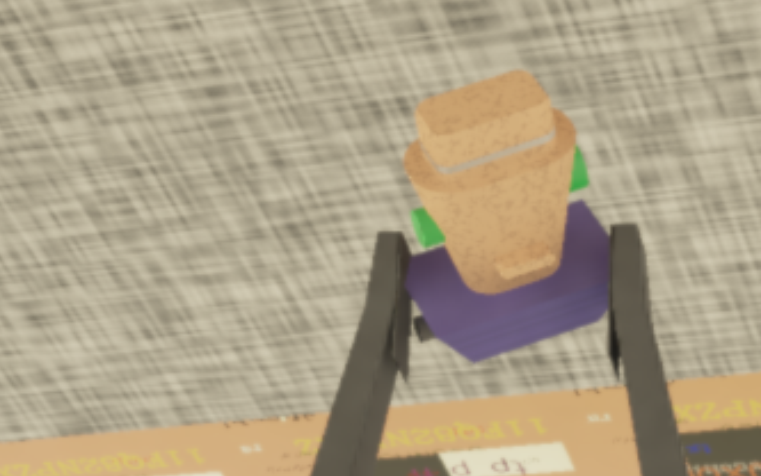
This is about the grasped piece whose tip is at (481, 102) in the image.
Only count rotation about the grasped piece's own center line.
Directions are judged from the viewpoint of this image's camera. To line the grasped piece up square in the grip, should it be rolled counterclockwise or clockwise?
clockwise
